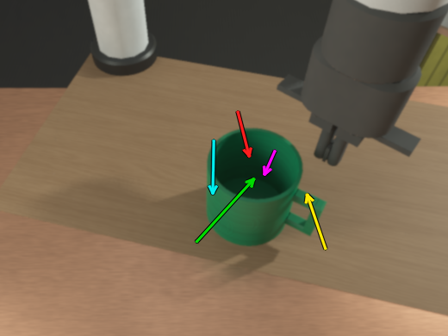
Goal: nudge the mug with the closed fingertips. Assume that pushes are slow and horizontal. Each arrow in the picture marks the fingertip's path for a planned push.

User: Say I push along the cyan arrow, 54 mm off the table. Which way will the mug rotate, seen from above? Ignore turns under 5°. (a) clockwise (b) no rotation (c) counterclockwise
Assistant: c
